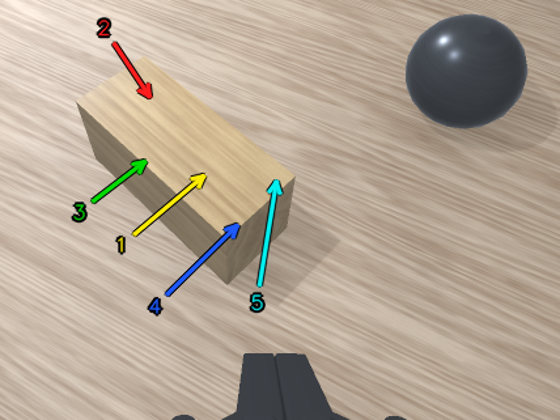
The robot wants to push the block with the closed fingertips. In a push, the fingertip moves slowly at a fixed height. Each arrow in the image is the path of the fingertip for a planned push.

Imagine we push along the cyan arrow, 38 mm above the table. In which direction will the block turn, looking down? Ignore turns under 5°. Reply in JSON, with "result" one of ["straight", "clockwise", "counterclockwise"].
{"result": "counterclockwise"}
